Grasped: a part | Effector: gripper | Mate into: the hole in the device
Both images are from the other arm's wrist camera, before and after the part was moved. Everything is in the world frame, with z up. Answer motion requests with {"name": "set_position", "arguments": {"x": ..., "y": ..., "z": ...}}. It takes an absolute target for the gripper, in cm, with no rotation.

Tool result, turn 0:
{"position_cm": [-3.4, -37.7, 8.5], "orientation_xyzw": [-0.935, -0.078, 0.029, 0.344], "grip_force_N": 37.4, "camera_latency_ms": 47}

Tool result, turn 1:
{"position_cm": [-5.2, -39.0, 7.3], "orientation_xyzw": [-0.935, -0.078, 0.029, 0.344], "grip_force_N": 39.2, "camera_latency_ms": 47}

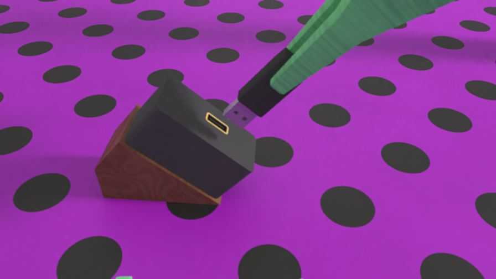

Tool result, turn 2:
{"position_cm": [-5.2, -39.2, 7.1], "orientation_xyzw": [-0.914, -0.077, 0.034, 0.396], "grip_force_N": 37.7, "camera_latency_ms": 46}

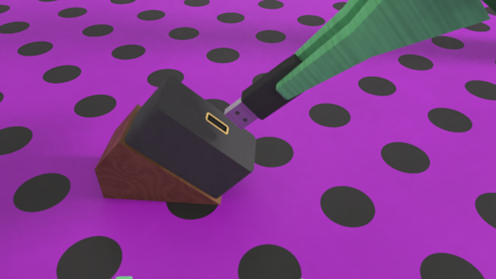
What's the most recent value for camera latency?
46 ms
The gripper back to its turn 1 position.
{"name": "set_position", "arguments": {"x": -5.2, "y": -39.0, "z": 7.3}}
